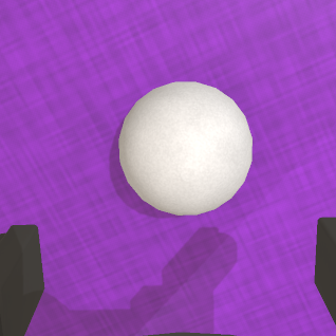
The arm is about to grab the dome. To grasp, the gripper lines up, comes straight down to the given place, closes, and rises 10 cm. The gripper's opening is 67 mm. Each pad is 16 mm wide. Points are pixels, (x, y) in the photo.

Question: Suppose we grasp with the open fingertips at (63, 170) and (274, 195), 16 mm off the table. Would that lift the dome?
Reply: No.
